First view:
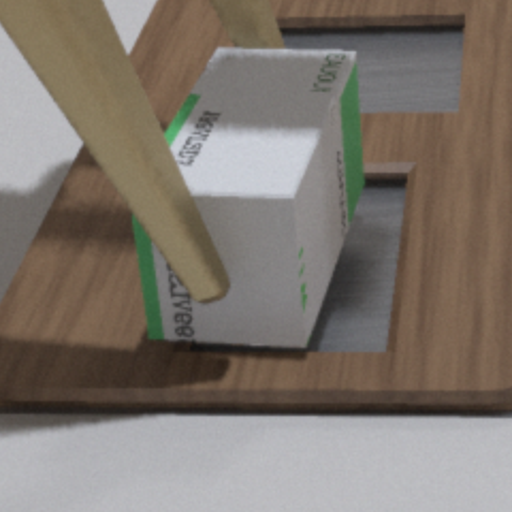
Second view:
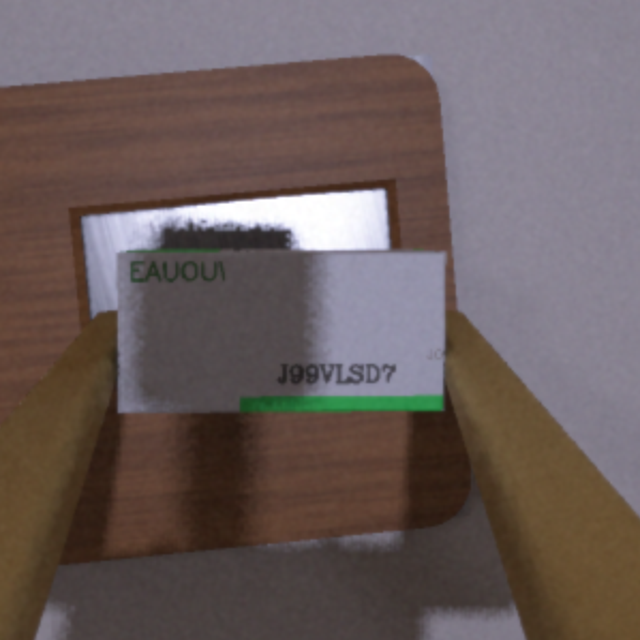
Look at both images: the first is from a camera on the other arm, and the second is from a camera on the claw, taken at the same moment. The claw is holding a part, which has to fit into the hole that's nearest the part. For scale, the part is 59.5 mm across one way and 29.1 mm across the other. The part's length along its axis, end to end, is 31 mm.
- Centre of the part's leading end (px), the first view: [264, 257]
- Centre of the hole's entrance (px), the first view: [306, 248]
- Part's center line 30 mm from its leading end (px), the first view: [251, 120]
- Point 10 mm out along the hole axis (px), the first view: [302, 204]
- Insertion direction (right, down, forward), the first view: [0.06, 0.90, 0.44]
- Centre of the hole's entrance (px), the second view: [241, 286]
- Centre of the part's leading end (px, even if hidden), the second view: [276, 316]
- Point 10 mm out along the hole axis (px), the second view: [241, 289]
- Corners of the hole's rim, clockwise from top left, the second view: [78, 215], [387, 188], [402, 355], [95, 384]
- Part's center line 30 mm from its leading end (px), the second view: [282, 331]
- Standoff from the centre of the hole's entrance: 2 mm
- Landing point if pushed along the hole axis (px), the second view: [276, 315]
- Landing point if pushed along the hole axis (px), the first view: [265, 267]
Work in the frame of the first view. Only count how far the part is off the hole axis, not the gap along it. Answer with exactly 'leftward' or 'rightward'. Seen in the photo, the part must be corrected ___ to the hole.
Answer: rightward
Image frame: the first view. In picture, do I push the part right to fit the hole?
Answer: Yes
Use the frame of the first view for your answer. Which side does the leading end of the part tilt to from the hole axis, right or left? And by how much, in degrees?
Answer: 0°
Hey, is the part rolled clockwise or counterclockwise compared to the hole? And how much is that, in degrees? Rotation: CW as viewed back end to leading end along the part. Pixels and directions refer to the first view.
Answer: Clockwise, 5°
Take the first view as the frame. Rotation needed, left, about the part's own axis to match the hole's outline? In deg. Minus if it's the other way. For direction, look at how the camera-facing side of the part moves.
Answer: -5
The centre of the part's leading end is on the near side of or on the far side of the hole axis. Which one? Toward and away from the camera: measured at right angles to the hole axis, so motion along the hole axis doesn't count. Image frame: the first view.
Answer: Near side
